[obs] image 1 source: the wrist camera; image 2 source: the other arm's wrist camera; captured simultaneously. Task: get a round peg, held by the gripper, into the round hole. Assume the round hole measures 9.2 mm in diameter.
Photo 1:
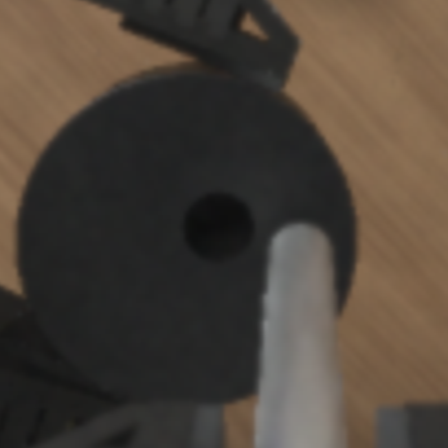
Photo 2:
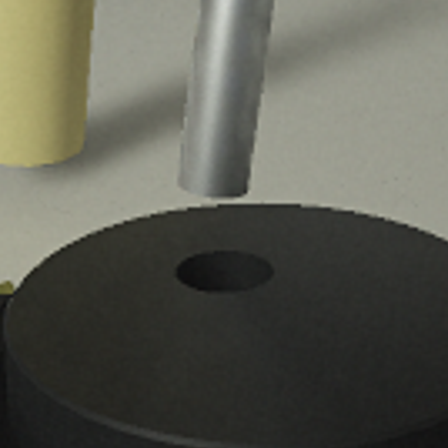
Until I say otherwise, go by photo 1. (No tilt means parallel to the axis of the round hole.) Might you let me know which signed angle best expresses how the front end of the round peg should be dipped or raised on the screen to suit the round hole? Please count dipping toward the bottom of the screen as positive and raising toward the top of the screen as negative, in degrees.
+7°

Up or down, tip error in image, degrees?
Up 7°

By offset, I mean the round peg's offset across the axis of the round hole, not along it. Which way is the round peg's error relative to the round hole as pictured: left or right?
Right

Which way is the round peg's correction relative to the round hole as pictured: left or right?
Left

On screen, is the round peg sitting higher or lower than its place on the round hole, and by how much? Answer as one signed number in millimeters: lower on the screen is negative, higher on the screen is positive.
-2 mm

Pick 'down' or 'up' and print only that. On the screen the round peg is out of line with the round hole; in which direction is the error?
down
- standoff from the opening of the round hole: 5 mm
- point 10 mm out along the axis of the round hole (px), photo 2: (223, 165)
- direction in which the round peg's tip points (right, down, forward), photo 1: [0.02, -0.20, 0.98]
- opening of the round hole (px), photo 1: (218, 227)
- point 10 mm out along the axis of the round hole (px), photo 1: (217, 248)
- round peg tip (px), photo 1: (300, 253)
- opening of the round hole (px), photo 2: (224, 270)
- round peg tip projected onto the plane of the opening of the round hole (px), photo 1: (298, 243)
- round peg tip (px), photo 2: (212, 185)
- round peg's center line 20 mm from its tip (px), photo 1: (300, 329)

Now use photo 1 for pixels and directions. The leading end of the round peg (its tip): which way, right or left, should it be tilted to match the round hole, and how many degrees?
Left, 4°

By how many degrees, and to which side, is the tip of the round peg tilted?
4° to the right
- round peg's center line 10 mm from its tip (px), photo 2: (224, 93)
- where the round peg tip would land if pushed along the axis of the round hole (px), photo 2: (213, 229)
